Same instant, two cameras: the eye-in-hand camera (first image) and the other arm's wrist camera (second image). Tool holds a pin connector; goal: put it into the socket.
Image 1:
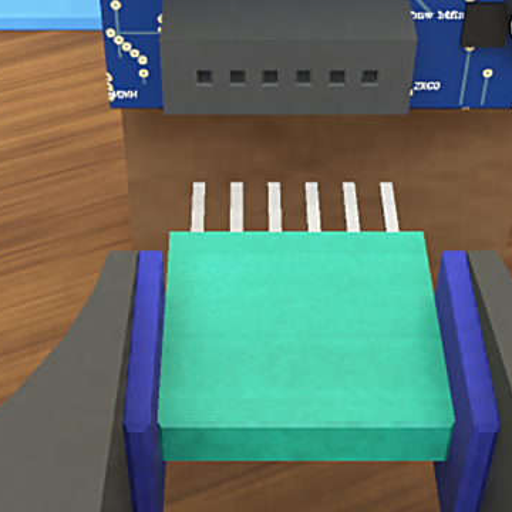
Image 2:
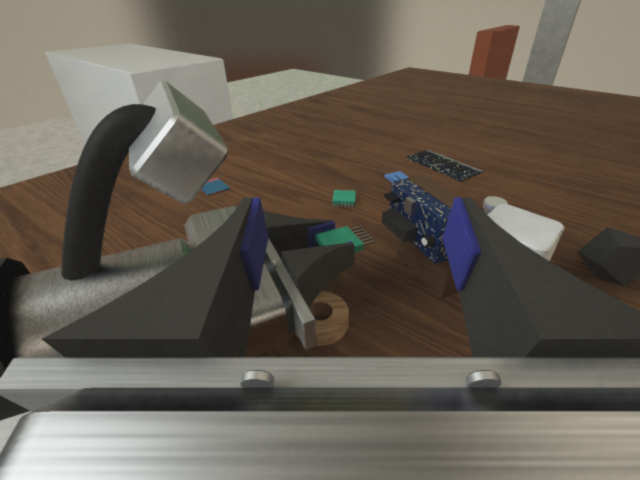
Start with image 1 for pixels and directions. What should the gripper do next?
It's lined up and straight, so push it straight in.
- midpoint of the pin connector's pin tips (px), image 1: [292, 187]
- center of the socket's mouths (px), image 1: [287, 78]
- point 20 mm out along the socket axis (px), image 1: [292, 194]
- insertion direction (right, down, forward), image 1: [0.00, -0.74, 0.68]
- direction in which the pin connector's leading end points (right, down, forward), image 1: [0.00, -0.74, 0.68]
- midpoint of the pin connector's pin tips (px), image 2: [367, 233]
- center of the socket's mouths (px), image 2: [392, 226]
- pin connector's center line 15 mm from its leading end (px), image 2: [346, 239]
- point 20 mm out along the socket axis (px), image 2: [366, 234]
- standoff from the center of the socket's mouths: 19 mm
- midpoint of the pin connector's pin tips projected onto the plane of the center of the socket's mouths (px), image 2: [392, 226]
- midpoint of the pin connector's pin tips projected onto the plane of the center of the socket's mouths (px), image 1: [287, 78]
